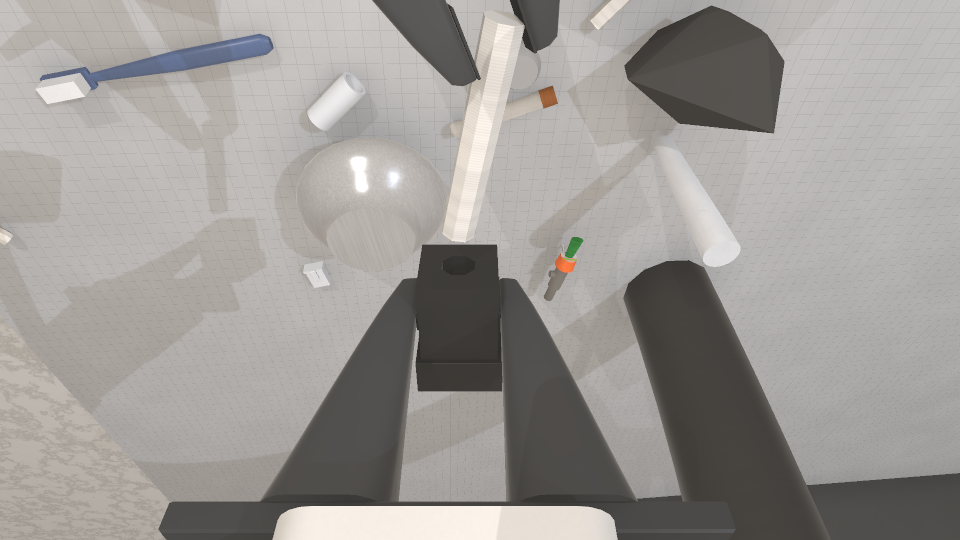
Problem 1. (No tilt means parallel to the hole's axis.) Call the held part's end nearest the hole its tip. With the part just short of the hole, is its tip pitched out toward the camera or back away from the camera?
Back away from the camera
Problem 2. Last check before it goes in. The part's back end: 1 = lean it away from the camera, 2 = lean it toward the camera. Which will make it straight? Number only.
1
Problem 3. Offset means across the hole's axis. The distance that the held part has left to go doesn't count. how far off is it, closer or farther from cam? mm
closer, 2.0 mm
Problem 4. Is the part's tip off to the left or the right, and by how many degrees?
The left, 11°
